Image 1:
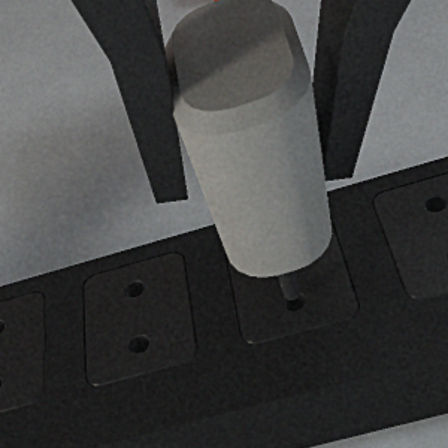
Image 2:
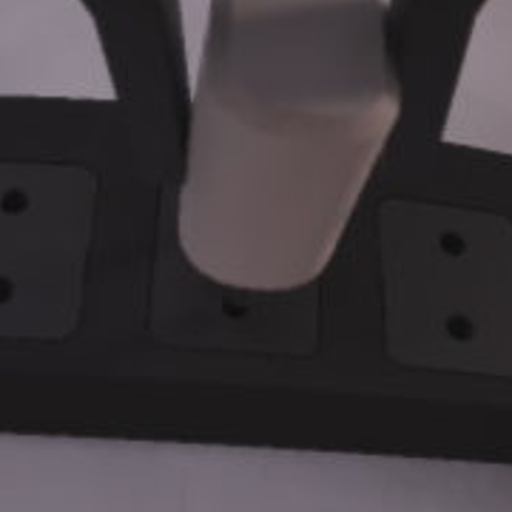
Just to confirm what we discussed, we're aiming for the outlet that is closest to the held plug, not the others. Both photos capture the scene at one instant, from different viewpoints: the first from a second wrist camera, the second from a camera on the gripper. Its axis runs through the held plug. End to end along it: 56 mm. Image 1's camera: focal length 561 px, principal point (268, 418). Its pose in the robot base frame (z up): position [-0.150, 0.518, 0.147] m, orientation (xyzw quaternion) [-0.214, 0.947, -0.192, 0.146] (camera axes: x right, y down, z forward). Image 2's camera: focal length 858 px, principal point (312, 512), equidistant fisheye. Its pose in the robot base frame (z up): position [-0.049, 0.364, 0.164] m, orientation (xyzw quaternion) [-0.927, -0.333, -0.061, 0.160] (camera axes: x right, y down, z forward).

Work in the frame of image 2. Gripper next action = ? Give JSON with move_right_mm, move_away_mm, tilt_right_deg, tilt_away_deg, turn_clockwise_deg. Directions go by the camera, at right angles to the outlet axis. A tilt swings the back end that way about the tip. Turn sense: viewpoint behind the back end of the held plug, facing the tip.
{"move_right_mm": -0.1, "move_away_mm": 0.1, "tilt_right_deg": 0, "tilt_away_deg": 0, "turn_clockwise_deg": 0}
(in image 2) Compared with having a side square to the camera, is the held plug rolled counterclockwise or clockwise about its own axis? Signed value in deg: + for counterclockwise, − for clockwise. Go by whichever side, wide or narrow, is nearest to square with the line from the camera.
+12
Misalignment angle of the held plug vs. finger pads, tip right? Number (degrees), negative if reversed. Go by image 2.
-12
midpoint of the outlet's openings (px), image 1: (287, 273)
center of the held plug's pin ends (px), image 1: (285, 266)
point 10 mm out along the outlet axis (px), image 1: (280, 247)
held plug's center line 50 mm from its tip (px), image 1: (237, 81)
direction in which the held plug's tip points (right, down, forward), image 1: [0.20, 0.43, 0.88]
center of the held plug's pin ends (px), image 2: (240, 251)
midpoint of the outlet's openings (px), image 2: (237, 259)
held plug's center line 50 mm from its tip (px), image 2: (299, 55)
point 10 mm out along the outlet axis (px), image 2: (246, 229)
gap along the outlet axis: 2.9 mm
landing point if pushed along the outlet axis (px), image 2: (238, 259)
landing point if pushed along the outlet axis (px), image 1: (287, 273)
